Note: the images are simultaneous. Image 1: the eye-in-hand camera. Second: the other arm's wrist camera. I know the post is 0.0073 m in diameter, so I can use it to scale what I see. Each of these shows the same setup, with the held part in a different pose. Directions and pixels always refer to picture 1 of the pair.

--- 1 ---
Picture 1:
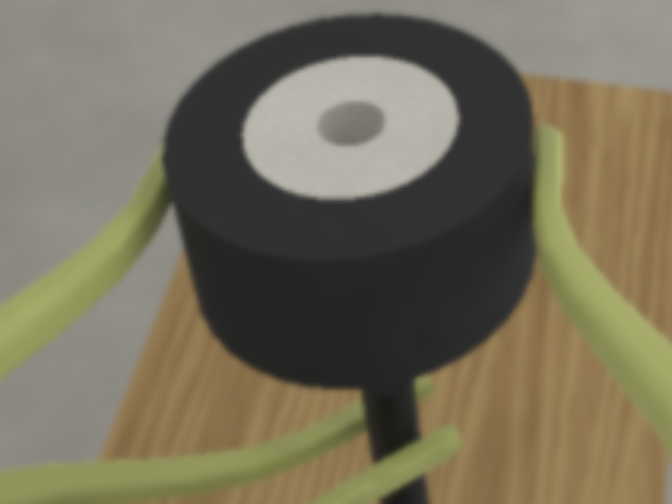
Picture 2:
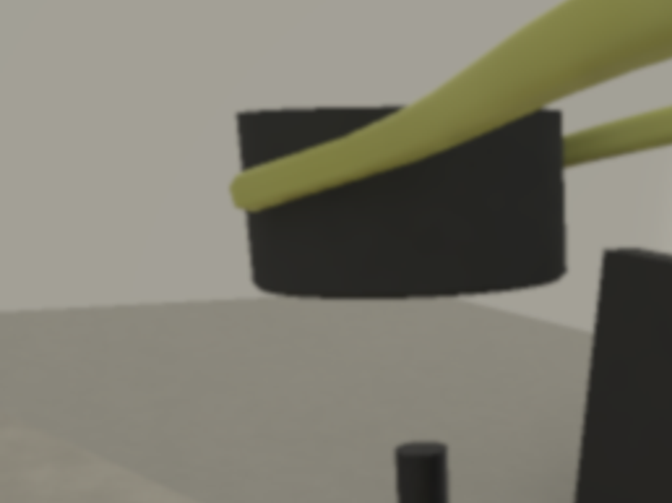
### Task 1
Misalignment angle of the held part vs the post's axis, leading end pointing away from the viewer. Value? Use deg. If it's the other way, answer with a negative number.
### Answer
-2
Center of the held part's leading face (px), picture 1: (369, 255)

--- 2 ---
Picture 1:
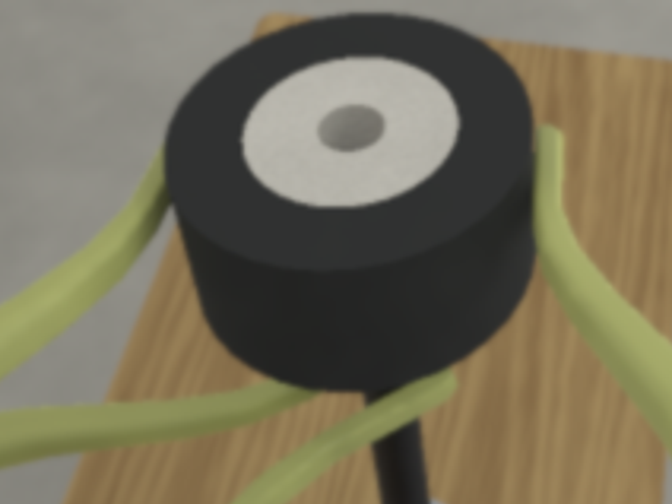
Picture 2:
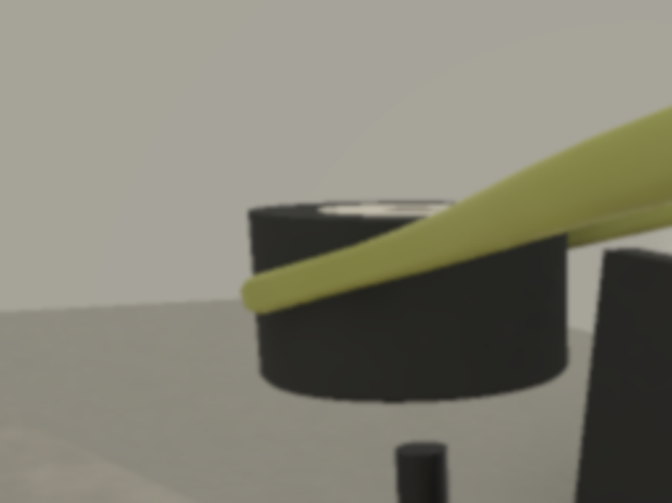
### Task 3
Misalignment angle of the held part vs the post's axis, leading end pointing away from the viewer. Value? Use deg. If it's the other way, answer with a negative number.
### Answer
0
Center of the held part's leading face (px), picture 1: (369, 254)

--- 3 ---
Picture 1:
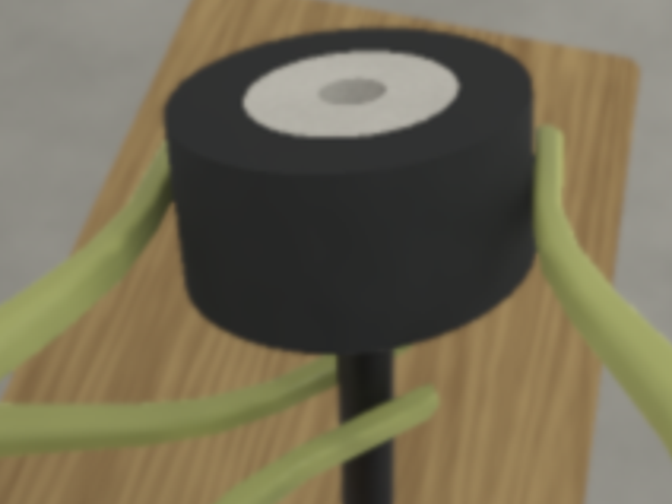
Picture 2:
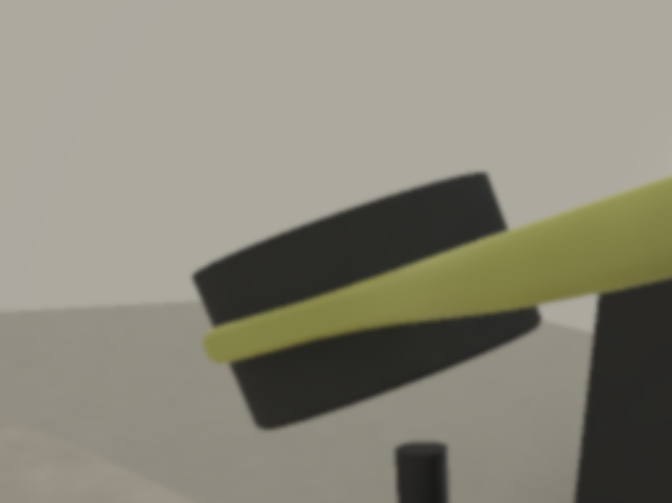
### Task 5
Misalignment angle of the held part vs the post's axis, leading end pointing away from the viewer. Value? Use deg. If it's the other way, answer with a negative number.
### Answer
-20
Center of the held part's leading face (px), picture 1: (364, 258)
